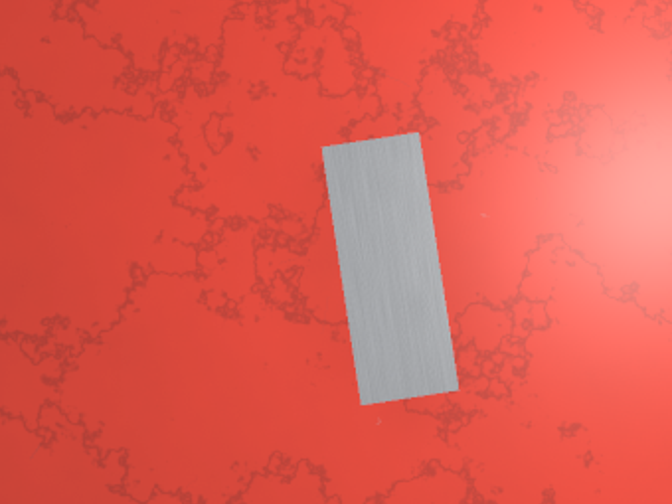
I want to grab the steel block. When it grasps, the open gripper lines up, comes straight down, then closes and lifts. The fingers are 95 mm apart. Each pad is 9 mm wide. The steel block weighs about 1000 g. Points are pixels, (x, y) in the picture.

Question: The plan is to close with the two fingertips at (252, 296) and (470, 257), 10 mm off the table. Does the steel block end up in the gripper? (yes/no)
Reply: yes
